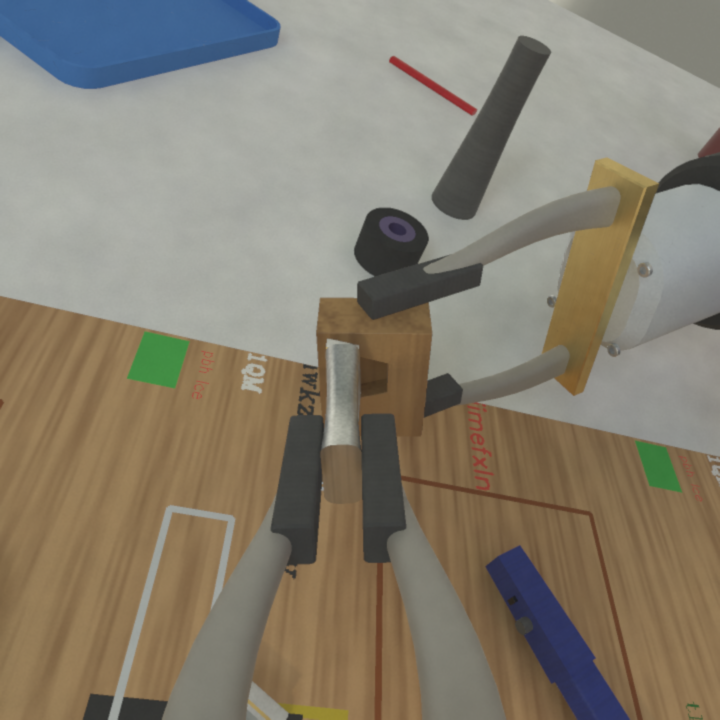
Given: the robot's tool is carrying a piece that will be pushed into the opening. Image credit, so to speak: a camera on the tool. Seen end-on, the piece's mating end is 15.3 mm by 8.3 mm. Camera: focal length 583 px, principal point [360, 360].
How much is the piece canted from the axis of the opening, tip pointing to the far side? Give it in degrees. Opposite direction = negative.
1.9
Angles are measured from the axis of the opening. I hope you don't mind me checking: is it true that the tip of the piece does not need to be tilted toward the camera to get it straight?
No
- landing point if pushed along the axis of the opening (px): [344, 350]
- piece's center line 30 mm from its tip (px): [342, 443]
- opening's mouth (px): [370, 378]
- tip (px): [343, 359]
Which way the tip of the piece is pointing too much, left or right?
It points too much to the left.
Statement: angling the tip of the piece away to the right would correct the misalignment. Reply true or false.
true
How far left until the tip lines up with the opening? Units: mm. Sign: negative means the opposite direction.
-7.7
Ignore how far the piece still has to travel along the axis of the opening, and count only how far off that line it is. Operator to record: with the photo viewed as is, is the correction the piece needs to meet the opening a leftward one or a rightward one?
Rightward
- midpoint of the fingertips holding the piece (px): [342, 430]
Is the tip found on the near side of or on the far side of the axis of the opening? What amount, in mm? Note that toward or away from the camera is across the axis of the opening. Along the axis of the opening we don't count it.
near side, 10.2 mm
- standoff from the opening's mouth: 3.5 mm
